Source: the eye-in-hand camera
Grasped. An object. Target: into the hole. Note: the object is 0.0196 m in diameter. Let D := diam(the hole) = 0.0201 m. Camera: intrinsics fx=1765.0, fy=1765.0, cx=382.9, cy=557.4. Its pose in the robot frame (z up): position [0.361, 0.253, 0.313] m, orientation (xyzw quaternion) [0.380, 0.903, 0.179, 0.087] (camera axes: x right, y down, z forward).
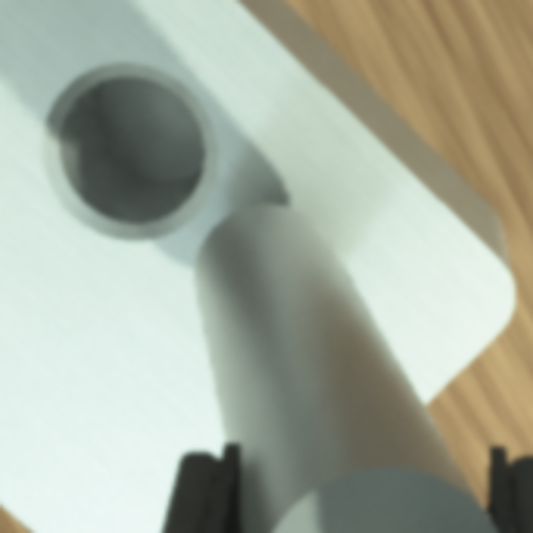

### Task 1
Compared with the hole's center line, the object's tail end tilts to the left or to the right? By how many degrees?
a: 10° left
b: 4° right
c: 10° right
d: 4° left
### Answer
c
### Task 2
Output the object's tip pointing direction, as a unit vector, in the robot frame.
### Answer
[0.13, -0.11, -0.99]
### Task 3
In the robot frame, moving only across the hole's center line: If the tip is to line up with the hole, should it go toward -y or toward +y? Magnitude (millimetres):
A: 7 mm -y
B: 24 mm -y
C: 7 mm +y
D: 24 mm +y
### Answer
B
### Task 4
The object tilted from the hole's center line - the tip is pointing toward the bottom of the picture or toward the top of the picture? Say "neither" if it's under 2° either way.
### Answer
neither
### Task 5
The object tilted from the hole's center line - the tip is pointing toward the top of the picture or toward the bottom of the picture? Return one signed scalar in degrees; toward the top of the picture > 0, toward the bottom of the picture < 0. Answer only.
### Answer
-1
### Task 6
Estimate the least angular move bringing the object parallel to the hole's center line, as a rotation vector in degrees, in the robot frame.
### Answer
[6, 7, 0]
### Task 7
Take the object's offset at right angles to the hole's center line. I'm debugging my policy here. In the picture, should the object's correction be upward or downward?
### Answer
Upward
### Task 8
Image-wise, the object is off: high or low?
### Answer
Low
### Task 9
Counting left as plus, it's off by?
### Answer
-19 mm
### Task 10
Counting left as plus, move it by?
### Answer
19 mm
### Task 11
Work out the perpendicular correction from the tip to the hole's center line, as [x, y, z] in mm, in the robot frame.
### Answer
[3.2, -23.7, 0.0]
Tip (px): [267, 278]
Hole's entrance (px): [129, 153]
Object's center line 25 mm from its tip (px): [284, 325]
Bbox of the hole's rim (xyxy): [56, 78, 203, 226]
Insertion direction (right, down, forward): [0.02, -0.39, 0.92]
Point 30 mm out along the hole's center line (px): [91, 198]
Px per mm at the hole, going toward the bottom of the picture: 7.4
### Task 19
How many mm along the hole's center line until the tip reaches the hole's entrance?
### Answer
Hard to tell when looking along the axis: probably 6 to 32 mm. A side view would help.
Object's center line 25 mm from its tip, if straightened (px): [250, 329]
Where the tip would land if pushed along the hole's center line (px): [274, 258]
